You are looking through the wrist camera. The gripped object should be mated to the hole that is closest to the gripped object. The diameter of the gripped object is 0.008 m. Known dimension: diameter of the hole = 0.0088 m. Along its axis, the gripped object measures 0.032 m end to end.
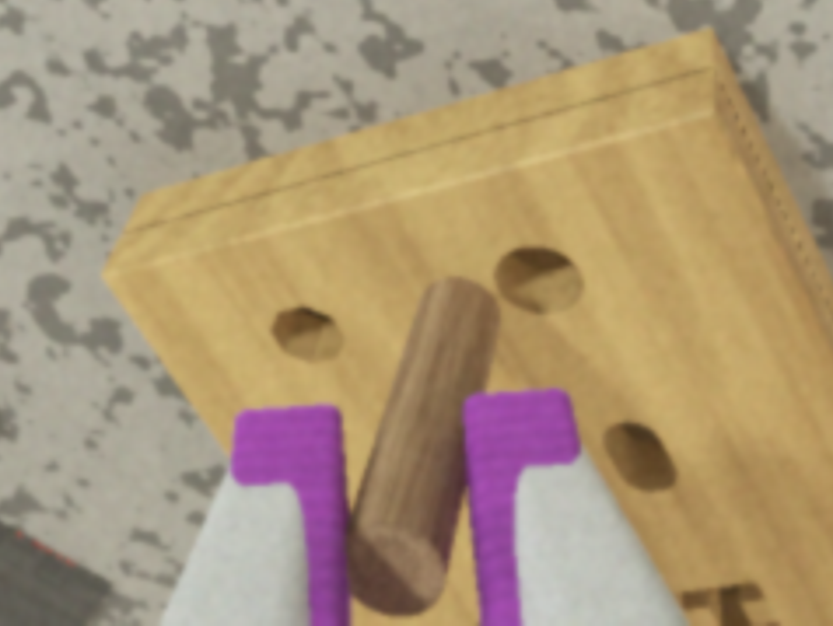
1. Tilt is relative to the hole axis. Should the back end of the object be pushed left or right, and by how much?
Right, 2°

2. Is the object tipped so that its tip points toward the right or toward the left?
Its tip points toward the right.

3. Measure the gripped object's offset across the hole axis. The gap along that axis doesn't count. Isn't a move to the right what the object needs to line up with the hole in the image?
Yes

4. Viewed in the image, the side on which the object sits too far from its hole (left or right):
Left

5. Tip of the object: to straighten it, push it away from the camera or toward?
Toward

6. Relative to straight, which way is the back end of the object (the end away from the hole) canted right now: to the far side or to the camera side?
Camera side

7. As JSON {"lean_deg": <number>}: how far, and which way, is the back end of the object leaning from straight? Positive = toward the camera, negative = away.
{"lean_deg": 13}
